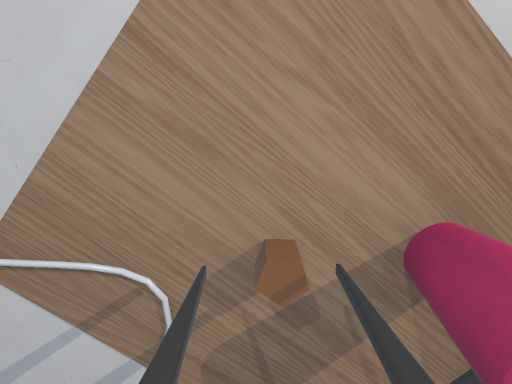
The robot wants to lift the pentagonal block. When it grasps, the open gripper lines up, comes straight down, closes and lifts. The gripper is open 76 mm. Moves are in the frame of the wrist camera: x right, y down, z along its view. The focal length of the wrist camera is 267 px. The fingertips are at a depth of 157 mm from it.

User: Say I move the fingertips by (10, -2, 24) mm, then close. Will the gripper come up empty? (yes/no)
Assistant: no

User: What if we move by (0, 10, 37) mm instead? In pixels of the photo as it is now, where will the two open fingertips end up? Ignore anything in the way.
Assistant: (216, 268) and (320, 266)

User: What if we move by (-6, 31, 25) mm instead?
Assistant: (205, 304) and (316, 302)
